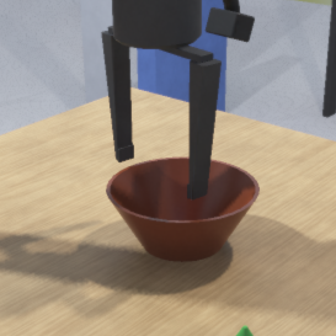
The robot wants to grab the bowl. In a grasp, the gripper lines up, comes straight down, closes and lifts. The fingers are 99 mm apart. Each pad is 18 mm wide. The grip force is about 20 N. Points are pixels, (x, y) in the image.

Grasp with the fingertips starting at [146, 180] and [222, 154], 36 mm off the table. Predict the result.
A finger hits the bowl on the way in.
